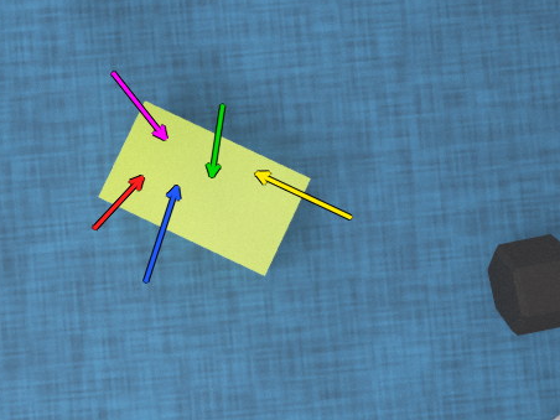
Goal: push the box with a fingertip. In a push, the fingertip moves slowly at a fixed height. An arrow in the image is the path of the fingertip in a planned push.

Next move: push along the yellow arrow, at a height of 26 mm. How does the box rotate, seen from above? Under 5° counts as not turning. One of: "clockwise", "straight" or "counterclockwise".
counterclockwise
